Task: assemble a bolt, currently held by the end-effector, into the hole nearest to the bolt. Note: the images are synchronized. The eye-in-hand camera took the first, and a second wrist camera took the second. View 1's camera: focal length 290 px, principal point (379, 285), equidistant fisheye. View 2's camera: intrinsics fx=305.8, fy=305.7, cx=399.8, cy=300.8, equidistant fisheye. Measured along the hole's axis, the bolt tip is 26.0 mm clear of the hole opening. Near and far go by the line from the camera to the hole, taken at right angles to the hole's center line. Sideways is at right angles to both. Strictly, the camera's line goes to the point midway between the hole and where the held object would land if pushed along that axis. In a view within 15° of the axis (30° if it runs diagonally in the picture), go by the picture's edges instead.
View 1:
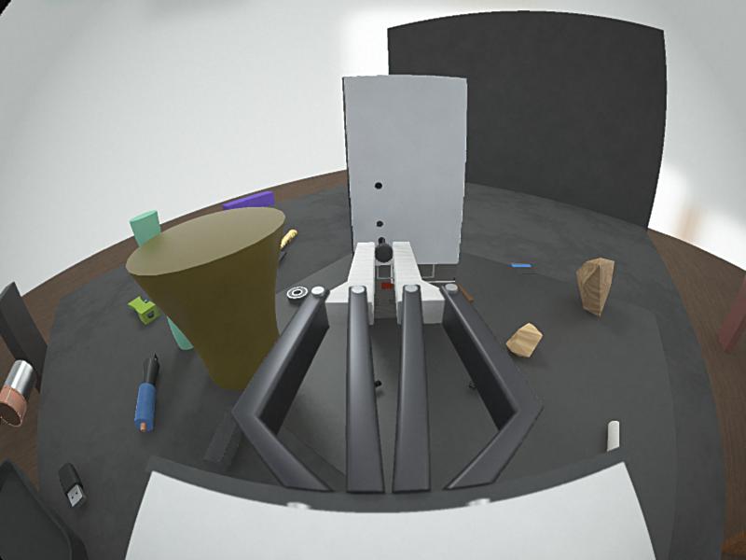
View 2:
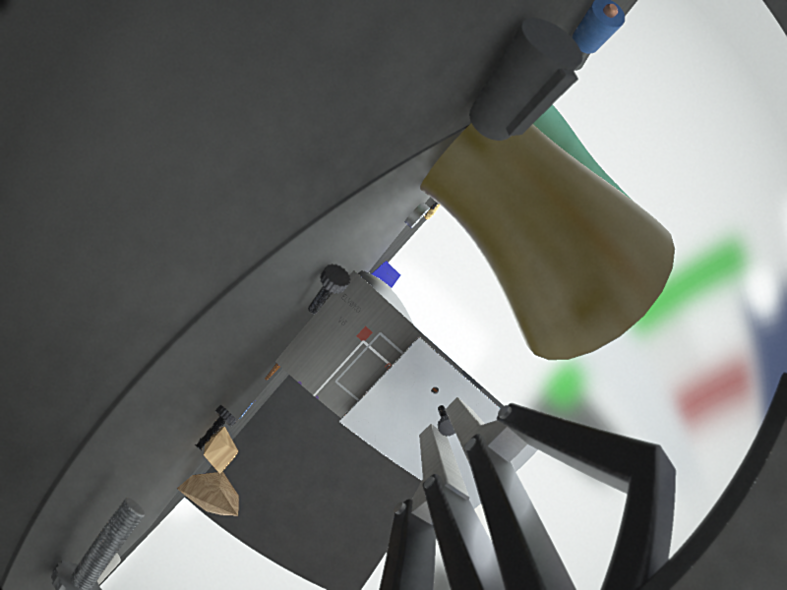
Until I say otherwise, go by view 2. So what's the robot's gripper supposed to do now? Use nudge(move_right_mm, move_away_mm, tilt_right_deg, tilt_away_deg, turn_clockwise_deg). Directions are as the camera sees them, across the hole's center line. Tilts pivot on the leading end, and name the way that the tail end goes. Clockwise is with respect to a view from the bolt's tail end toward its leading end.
nudge(1.3, 0.3, 2, -2, 0)
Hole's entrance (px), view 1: (379, 224)
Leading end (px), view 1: (381, 240)
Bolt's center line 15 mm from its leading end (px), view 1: (383, 250)
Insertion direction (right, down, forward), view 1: [0.00, -0.51, 0.86]
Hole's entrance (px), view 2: (435, 390)
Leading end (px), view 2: (441, 408)
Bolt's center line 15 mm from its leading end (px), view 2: (446, 422)
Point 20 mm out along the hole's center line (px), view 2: (441, 403)
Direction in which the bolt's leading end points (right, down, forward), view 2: [-0.05, -0.12, 0.99]
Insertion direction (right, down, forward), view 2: [-0.06, -0.07, 1.00]
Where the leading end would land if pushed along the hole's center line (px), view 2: (432, 391)
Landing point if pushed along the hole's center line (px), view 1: (381, 225)
